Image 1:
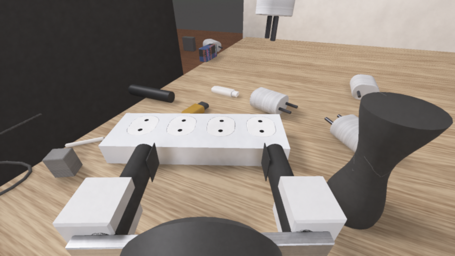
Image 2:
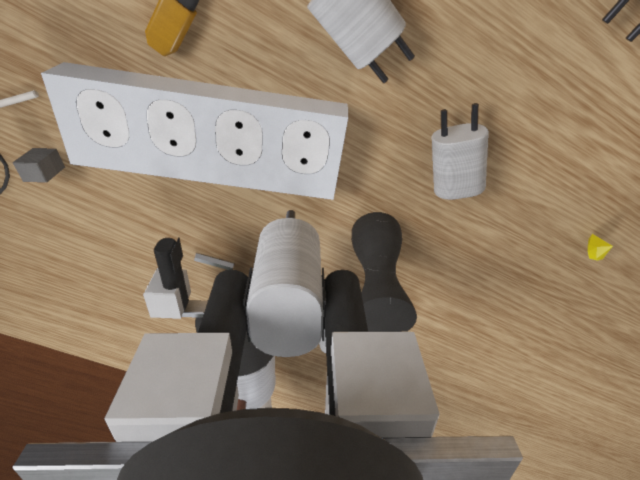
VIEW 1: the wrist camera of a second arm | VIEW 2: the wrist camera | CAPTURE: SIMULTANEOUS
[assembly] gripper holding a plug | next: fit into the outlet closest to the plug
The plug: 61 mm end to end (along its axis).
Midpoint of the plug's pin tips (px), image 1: (269, 39)
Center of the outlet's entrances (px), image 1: (260, 126)
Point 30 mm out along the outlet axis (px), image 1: (263, 101)
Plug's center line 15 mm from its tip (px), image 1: (272, 19)
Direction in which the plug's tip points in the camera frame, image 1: [-0.05, 0.87, 0.49]
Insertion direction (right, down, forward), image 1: [0.02, 0.81, 0.58]
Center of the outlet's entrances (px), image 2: (305, 148)
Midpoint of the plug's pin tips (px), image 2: (291, 230)
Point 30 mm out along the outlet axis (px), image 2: (301, 170)
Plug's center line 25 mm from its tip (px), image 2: (289, 261)
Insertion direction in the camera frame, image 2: [0.05, -0.63, 0.77]
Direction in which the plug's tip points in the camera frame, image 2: [-0.03, -0.55, 0.83]
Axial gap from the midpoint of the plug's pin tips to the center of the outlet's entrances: 88.6 mm
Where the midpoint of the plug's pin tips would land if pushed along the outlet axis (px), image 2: (305, 148)
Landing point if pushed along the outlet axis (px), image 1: (261, 125)
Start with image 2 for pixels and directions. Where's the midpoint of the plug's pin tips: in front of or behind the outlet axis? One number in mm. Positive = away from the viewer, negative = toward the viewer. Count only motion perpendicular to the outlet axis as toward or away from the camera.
-0.2
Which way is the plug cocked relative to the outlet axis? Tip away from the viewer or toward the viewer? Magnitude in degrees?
Away, 7°
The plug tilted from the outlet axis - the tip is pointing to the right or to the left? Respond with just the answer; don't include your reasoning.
Left
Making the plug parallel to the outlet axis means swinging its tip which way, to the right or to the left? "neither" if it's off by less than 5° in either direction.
neither
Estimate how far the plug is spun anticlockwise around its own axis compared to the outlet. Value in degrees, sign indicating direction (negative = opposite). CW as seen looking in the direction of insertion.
6
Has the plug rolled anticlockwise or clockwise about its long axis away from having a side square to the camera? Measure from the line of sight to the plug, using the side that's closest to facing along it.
Anticlockwise
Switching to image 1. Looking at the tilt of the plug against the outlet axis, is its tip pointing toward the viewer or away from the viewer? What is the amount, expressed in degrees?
Toward, 7°
